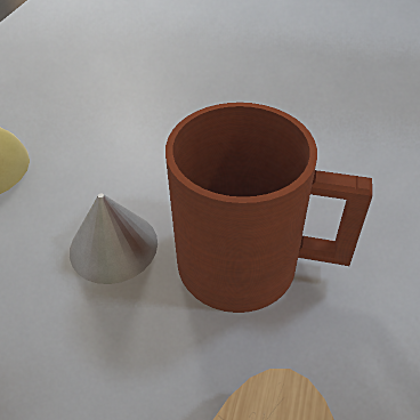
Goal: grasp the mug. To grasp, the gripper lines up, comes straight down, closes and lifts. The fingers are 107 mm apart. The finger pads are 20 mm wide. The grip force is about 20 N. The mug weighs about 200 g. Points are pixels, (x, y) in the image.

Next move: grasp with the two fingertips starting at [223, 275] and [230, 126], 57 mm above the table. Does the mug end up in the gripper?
Yes.
